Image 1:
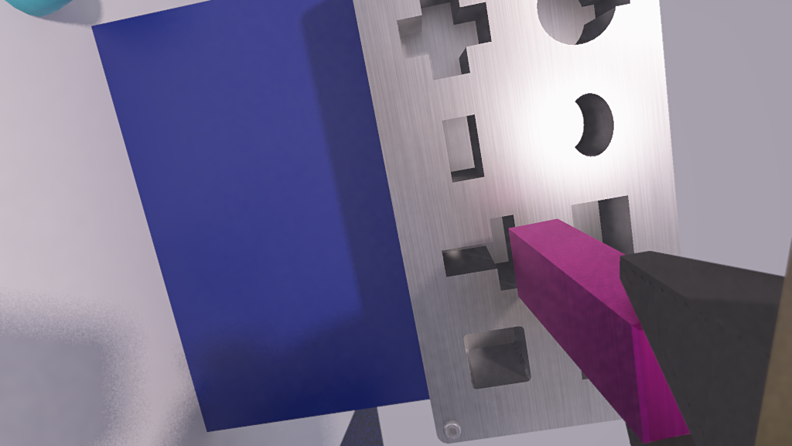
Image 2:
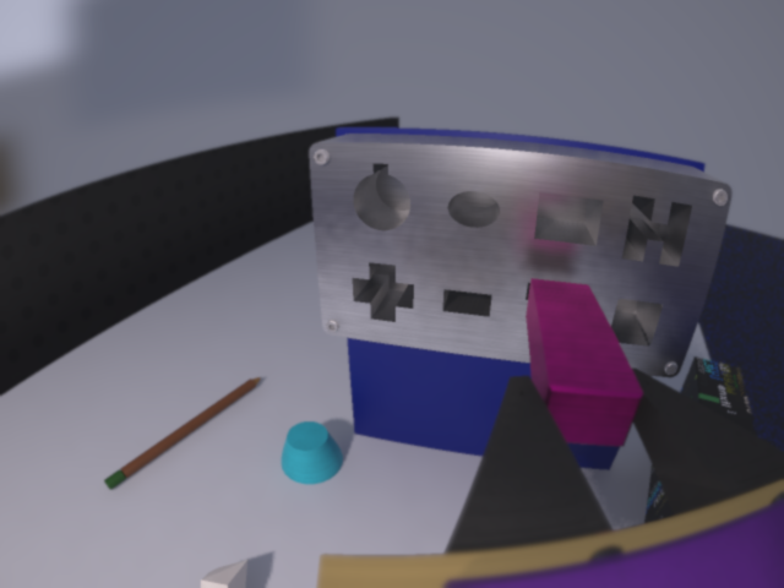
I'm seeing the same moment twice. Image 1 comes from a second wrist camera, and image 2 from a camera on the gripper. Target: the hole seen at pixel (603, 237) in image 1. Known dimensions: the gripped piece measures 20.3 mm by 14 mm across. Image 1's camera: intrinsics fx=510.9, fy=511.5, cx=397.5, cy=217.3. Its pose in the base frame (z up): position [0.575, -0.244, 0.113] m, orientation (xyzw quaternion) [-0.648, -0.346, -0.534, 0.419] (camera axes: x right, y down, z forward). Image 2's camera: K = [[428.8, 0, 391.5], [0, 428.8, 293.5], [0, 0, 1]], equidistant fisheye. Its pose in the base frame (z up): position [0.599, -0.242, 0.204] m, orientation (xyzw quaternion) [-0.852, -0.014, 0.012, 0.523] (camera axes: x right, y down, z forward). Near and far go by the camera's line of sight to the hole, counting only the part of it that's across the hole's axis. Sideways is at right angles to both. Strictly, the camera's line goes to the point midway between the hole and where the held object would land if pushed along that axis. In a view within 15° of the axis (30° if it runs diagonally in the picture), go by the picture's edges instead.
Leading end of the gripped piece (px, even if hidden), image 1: (536, 257)
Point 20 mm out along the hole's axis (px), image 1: (629, 253)
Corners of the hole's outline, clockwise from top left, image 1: (570, 205), (628, 195), (635, 268), (580, 277)
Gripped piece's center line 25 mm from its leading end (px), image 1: (571, 286)
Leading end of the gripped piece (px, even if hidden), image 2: (556, 299)
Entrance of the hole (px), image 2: (568, 219)
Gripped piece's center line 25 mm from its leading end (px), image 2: (566, 330)
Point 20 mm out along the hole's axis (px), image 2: (576, 237)
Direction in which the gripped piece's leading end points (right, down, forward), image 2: [0.24, -0.34, 0.91]
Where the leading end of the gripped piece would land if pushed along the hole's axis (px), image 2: (553, 280)
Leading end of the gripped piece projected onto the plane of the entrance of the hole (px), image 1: (525, 242)

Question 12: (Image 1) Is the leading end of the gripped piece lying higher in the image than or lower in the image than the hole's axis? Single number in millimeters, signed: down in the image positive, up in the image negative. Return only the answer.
+2.2

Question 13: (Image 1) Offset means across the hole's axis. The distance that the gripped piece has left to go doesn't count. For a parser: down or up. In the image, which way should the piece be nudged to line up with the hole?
up

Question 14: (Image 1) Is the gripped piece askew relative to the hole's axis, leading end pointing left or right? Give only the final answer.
Left

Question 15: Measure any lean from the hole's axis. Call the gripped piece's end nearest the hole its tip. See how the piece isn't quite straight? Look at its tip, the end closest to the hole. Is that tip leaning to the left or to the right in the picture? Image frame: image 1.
Left

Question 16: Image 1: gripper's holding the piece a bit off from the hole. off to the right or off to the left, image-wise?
to the left

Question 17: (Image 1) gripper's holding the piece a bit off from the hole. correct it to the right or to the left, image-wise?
to the right

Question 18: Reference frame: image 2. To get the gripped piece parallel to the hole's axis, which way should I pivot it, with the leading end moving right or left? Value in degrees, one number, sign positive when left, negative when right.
-3

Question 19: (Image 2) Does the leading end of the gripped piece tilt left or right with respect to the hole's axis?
Left

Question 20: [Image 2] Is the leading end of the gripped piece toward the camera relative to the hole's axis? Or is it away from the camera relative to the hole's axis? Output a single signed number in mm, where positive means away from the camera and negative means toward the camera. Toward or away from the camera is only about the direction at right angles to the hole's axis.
+21.3

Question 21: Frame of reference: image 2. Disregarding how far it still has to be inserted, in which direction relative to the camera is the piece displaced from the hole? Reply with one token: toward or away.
away
